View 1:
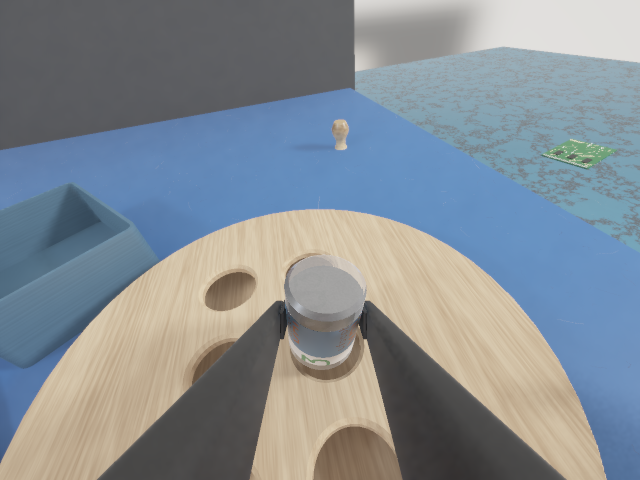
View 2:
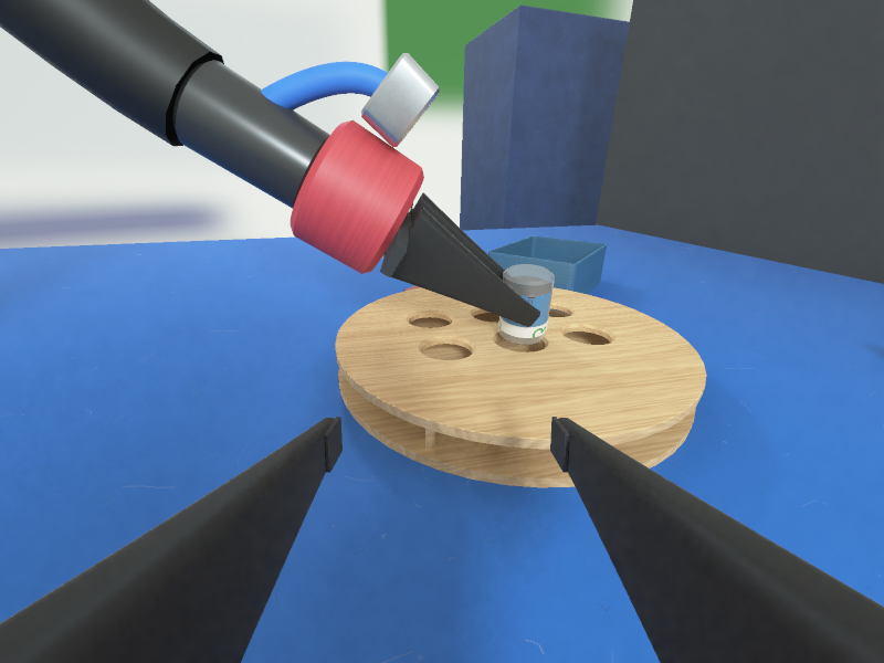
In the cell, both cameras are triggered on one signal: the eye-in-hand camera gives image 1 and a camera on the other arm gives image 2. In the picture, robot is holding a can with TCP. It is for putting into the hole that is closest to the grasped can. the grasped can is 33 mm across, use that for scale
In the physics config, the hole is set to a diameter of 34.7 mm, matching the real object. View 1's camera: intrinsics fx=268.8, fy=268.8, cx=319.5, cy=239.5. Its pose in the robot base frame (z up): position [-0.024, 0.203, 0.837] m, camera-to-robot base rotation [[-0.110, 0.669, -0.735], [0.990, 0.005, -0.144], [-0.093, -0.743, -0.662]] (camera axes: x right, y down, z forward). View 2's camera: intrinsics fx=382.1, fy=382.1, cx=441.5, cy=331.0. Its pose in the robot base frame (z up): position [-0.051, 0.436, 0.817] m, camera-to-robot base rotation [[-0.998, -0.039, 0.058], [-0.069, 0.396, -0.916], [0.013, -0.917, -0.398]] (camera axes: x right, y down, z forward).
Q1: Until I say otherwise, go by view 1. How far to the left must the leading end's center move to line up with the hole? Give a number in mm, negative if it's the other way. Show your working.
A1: Leading end at (321, 338), hole at (326, 343)
Gap along the axis ≈ 3.4 mm
Pushed straight in, it lands at (321, 341)
Its miss has a component of 4.7 px to the left
Scale that way ≈ 1.92 px/mm
Offset = 4.7 / 1.92 = 2.4 mm
Final answer: -2.4
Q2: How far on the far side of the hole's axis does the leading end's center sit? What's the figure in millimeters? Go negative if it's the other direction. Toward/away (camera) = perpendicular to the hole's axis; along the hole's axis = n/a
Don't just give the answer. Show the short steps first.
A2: View 1: leading end at (321, 338), hole at (326, 343)
View 2: leading end at (521, 334), hole at (520, 340)
Let g be the gap along the axis, d the offset away from view 1's camera, and s the offset to the right in view 1
s ≈ -2.5 mm
In view 1 it looks 2.8 mm out along the axis: 0.46 g + 0.89 d + 0.02 s = 2.8
In view 2 it looks 4.2 mm out along the axis: 0.91 g + 0.16 d - 0.37 s = 4.2
Solving: g = 3.3 mm, d = 1.5 mm
Final answer: +1.5
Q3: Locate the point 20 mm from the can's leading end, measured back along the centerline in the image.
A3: (322, 317)
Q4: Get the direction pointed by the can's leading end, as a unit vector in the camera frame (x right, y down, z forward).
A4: [-0.04, 0.73, 0.68]
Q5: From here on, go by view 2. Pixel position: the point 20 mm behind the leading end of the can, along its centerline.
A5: (524, 309)
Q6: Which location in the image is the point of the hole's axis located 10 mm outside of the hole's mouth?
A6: (521, 327)
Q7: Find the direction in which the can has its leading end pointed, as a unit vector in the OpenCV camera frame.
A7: [0.01, 0.86, 0.51]
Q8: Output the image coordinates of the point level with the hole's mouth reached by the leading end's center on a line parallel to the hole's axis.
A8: (521, 338)
